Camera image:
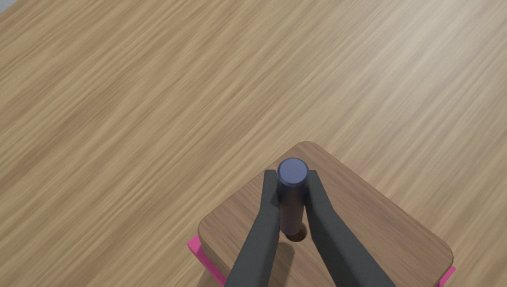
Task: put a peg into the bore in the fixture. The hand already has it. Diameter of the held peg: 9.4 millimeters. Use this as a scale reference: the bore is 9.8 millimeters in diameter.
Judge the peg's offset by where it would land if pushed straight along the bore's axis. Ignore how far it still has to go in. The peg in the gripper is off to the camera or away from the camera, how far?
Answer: To the camera, 2.2 mm.
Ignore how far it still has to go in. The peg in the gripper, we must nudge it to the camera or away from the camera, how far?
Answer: Away from the camera, 2.2 mm.
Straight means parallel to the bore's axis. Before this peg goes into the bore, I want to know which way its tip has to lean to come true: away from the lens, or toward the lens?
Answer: Toward the lens
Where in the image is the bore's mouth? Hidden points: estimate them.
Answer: [295, 231]
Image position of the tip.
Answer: [289, 224]
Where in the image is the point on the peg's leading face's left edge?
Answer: [280, 223]
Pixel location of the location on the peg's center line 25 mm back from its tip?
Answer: [291, 204]
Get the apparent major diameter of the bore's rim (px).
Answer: 23
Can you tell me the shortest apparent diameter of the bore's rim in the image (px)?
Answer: 21
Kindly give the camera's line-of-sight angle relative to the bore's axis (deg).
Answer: 25
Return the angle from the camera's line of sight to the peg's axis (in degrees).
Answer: 16
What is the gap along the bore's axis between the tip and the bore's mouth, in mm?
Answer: 9.6
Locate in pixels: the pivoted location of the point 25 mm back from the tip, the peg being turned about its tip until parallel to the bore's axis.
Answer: [293, 194]
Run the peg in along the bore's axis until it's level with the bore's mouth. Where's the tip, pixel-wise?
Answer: [288, 234]
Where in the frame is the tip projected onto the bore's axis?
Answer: [297, 221]
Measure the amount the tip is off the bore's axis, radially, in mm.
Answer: 3.5
